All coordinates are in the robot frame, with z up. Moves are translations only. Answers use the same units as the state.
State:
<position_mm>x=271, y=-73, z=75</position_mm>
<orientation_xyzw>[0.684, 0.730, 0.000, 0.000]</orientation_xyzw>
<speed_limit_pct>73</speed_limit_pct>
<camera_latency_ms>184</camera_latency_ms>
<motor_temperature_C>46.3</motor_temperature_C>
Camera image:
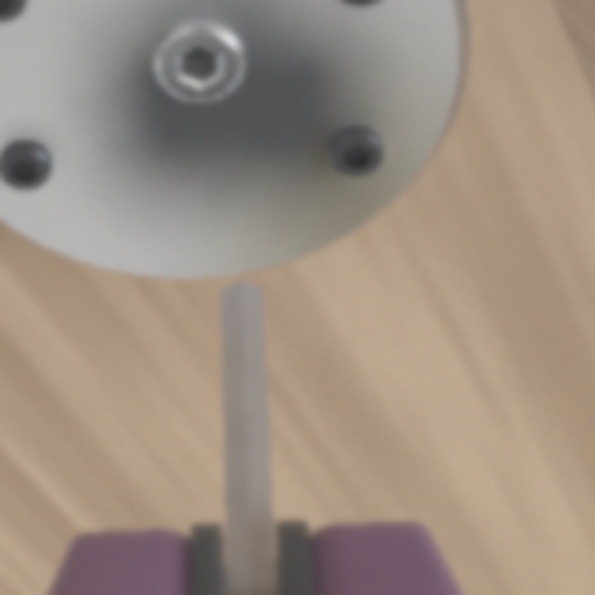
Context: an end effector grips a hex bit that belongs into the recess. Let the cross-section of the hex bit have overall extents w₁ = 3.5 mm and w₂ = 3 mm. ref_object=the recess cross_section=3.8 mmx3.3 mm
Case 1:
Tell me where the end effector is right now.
x=271, y=-73, z=75
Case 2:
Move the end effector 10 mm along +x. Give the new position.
x=281, y=-73, z=75
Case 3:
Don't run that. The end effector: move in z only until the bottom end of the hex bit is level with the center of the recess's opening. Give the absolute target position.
x=271, y=-73, z=47
